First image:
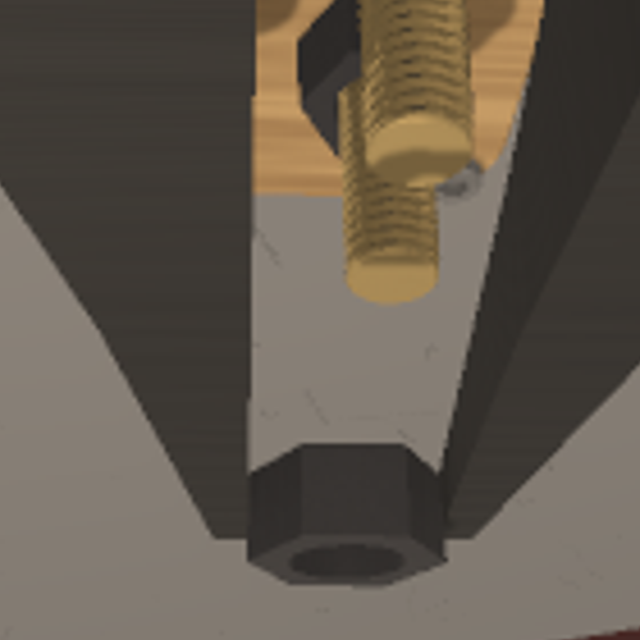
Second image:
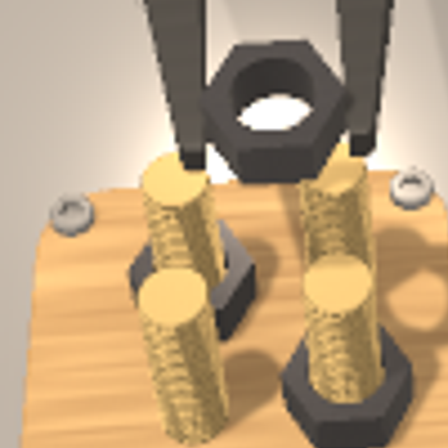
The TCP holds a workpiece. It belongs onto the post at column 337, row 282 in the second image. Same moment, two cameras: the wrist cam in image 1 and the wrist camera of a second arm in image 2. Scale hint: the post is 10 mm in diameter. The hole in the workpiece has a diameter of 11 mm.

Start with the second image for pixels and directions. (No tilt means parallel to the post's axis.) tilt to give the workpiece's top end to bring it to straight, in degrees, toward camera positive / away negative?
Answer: -5°
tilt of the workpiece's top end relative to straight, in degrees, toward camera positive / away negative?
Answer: +5°
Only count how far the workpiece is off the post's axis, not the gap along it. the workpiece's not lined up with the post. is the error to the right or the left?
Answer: to the left
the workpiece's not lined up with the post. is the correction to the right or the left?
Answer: to the right
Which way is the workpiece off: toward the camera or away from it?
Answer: Away from the camera, 6.4 mm.
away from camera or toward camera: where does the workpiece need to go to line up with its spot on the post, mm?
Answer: toward camera, 6.4 mm
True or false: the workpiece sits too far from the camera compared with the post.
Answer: True
